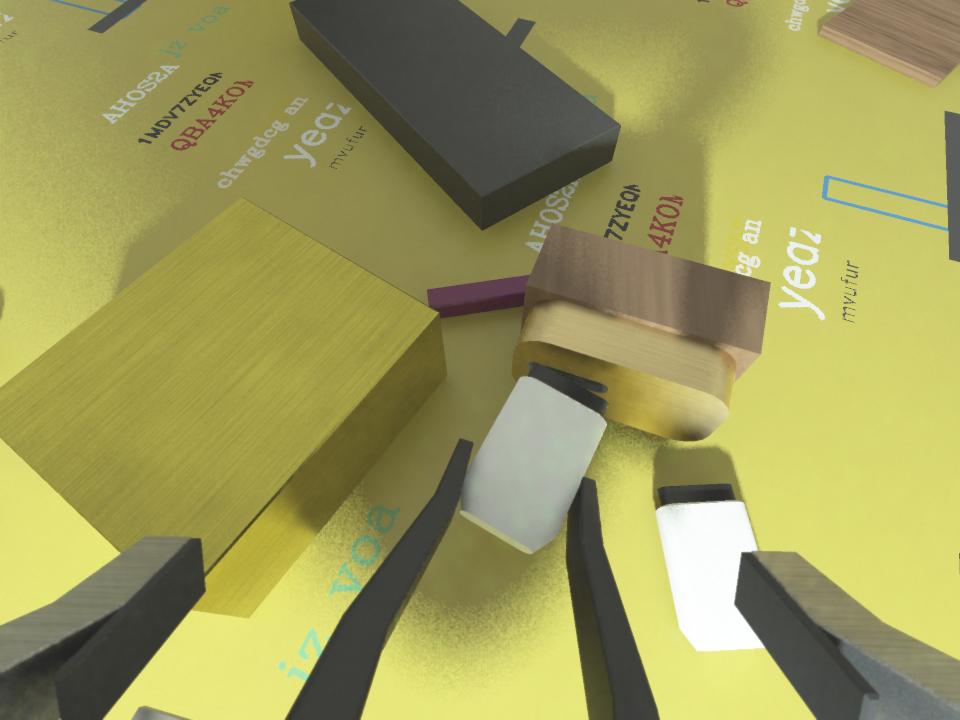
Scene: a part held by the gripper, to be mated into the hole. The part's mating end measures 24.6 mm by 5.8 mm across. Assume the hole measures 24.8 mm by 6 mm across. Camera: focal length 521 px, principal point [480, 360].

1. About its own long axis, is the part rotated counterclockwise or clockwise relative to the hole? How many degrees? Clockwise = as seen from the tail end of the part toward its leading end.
10 deg clockwise

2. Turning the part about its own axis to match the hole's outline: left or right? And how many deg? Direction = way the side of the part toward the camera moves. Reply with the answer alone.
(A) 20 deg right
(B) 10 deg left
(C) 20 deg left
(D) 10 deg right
B

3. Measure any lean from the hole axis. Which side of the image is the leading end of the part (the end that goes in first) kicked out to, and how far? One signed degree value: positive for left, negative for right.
-8°

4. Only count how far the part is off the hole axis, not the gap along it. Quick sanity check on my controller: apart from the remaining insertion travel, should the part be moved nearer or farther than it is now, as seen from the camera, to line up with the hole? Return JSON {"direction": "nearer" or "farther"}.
{"direction": "farther"}

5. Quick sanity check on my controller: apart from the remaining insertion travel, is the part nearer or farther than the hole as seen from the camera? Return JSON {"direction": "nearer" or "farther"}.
{"direction": "nearer"}

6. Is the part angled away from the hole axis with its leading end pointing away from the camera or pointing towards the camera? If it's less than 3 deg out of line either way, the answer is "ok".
ok

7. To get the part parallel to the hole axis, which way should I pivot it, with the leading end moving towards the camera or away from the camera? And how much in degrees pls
0 deg

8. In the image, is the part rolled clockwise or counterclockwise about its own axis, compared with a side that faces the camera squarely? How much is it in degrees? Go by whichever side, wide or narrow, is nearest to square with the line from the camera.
5 deg clockwise
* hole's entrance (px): [566, 377]
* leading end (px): [570, 385]
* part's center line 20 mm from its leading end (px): [541, 443]
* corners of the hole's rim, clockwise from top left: [528, 360], [607, 385], [603, 394], [527, 369]
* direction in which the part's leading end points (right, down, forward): [0.48, -0.77, 0.43]
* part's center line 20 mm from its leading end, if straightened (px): [550, 446]
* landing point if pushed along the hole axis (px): [576, 368]
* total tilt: 8 deg
